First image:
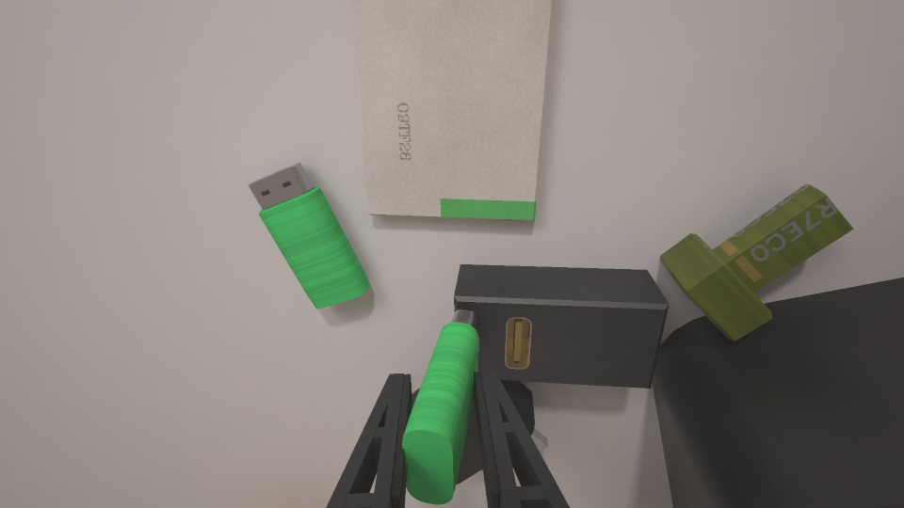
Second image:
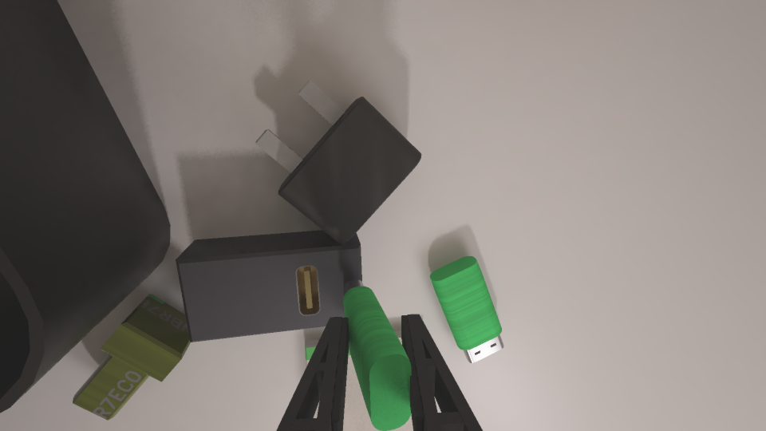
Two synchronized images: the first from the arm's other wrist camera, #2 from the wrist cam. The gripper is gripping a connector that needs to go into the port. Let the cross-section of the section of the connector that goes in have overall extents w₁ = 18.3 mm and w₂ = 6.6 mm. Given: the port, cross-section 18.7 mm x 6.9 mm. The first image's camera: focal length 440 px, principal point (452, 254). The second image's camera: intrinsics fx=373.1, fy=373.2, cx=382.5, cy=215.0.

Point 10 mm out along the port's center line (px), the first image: (519, 365)
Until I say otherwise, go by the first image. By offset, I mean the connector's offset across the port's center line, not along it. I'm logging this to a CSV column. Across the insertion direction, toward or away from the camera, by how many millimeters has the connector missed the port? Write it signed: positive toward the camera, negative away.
4.7
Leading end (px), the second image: (354, 303)
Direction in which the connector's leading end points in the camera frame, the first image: [0.19, -0.42, 0.89]
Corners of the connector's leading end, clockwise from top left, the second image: (344, 281), (362, 278), (364, 324), (346, 327)
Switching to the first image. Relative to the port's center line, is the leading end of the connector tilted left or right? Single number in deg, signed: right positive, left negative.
5
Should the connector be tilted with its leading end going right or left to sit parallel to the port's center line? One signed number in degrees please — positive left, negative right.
5
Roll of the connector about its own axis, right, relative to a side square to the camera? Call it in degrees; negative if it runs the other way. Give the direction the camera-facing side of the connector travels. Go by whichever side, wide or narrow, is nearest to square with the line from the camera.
-13
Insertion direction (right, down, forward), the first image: [0.11, -0.42, 0.90]
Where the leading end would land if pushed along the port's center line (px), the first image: (466, 328)
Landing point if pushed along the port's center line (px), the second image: (353, 298)
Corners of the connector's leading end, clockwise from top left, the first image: (453, 308), (476, 310), (475, 361), (454, 359)
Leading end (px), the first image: (465, 335)
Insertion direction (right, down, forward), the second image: [-0.18, -0.24, 0.95]
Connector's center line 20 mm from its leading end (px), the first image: (452, 380)
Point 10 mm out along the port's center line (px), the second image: (307, 304)
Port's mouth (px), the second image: (308, 291)
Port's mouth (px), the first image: (518, 343)
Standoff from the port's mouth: 3.8 mm
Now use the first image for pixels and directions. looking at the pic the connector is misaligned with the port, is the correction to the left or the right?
to the right
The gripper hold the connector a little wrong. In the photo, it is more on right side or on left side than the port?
Left side
